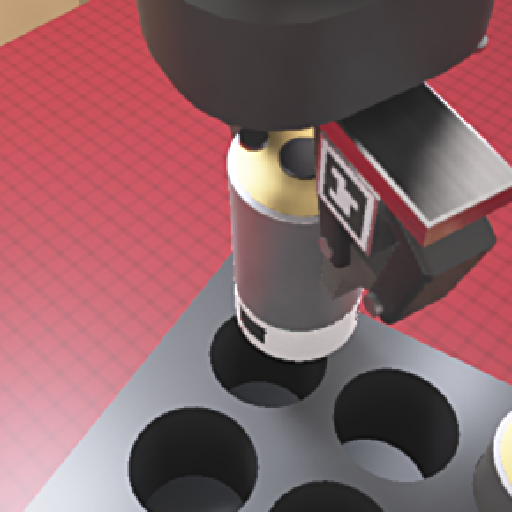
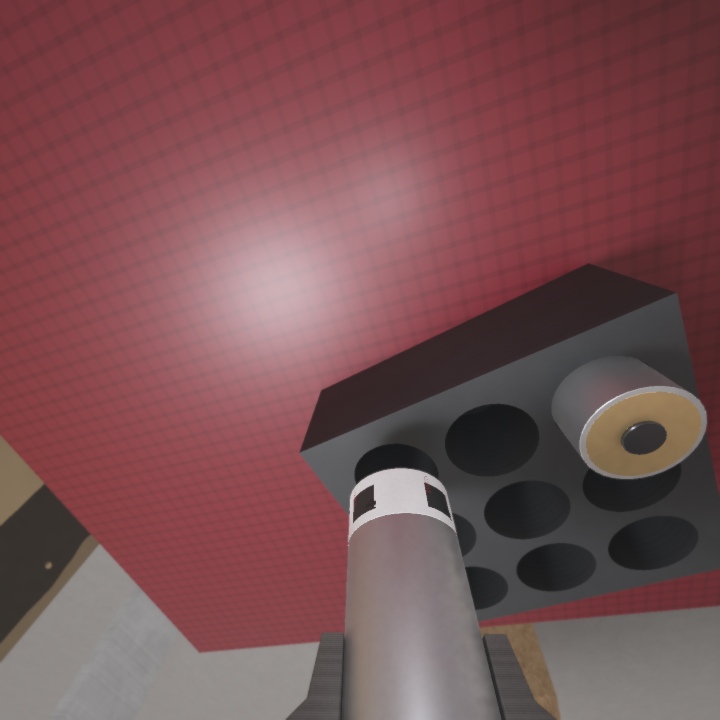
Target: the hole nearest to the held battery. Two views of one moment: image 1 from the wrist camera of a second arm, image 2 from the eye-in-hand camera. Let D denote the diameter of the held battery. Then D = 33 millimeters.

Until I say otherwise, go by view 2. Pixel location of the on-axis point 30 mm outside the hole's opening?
(397, 546)

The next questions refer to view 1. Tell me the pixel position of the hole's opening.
(268, 355)

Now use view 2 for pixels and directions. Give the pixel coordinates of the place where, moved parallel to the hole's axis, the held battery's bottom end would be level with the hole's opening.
(397, 462)

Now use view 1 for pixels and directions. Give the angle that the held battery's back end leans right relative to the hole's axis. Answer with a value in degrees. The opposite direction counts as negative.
-2.5

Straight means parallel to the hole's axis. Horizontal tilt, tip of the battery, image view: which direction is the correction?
Left

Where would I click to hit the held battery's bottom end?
(296, 306)

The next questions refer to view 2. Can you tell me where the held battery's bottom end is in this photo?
(398, 500)

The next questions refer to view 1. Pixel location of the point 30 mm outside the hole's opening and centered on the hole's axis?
(275, 290)

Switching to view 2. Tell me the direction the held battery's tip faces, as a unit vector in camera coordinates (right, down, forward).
[0.01, -0.52, 0.85]

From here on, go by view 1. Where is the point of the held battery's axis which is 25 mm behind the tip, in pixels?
(299, 254)

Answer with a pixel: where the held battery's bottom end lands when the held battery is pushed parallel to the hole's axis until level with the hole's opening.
(291, 345)

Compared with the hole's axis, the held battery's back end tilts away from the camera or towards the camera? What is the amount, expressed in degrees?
6.6 degrees towards

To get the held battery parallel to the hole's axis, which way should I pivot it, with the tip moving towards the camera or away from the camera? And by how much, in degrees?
6.6 degrees towards

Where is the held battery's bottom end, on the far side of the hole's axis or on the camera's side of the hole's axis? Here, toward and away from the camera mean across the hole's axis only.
far side

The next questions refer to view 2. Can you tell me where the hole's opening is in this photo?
(396, 477)
